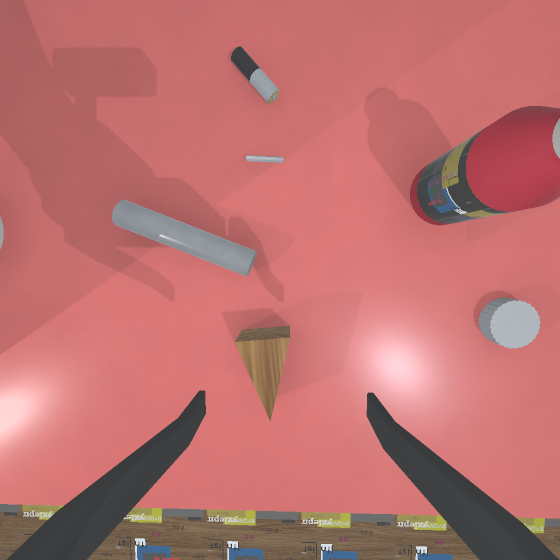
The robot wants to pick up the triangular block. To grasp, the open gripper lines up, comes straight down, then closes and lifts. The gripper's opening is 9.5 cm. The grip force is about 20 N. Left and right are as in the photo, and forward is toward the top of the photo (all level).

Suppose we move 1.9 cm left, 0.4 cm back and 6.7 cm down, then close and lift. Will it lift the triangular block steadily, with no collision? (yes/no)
no

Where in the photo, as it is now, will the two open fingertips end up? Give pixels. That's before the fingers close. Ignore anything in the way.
(205, 366) and (321, 367)

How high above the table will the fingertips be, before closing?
5.1 cm

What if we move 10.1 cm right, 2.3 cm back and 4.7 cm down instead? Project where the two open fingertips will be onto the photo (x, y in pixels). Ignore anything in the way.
(356, 402) and (484, 404)

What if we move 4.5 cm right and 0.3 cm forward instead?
(281, 399) and (444, 401)
